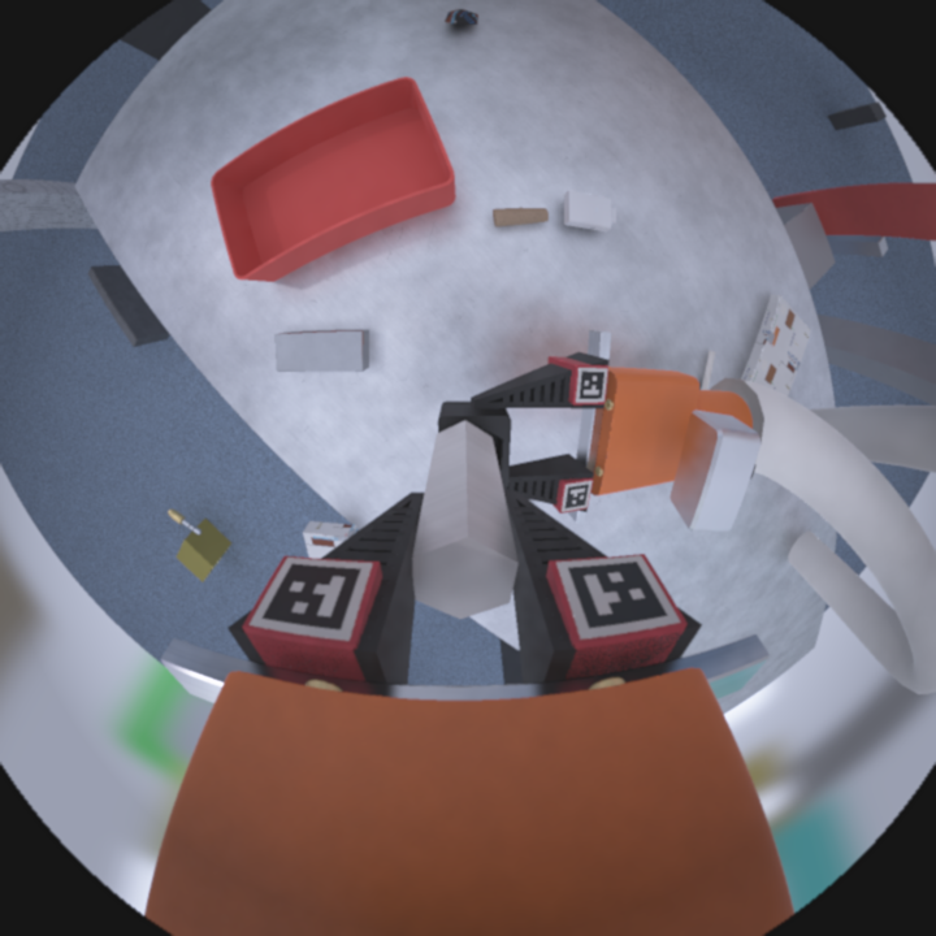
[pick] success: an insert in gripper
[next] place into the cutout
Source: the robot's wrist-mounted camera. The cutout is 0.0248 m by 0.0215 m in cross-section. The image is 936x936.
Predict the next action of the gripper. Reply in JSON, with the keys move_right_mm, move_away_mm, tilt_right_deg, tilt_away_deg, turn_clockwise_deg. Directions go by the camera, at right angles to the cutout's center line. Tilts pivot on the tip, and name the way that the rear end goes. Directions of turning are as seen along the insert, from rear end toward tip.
{"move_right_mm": 4.3, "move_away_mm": 4.1, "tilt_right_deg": 0, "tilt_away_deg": 0, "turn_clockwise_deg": -4}
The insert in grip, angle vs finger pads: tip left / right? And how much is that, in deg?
0°
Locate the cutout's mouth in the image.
[474, 454]
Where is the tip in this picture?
[463, 450]
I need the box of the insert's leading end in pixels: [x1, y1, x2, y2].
[435, 422, 491, 477]
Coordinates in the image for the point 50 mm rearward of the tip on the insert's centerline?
[463, 527]
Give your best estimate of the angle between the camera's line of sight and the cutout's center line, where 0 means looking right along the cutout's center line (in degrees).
24°
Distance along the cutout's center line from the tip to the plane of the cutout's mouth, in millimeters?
5.1 mm
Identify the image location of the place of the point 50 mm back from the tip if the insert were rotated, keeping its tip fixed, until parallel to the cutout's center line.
[463, 527]
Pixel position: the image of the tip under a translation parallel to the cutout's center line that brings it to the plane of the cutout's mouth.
[463, 445]
